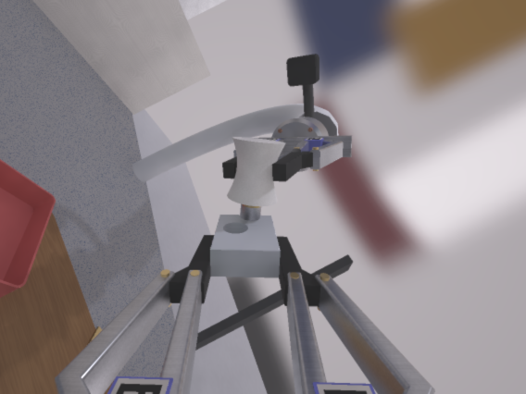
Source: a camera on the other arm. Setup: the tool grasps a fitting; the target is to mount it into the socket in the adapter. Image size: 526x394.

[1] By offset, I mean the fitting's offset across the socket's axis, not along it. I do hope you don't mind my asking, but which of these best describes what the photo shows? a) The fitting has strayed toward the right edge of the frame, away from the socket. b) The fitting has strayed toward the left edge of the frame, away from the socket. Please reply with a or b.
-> a
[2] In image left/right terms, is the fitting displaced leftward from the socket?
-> No
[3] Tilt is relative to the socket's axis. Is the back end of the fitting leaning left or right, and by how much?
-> Right, 5°
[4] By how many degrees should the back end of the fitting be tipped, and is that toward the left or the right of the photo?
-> 5°, toward the left.
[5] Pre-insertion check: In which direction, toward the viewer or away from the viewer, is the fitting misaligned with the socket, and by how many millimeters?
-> Away from the viewer, 14.3 mm
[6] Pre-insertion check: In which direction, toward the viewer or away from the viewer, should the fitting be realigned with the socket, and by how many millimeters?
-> Toward the viewer, 14.3 mm
